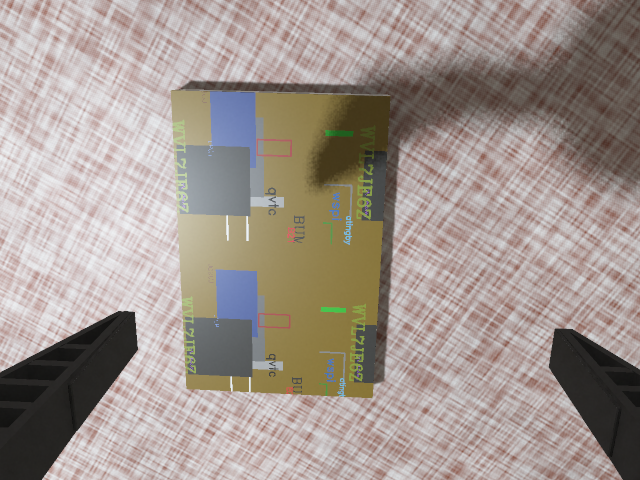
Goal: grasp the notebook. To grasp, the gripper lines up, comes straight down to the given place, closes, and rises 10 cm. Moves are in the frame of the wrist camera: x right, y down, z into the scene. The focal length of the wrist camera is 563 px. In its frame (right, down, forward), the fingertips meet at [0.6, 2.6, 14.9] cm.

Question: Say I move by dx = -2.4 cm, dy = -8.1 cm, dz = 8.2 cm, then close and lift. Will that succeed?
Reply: Yes
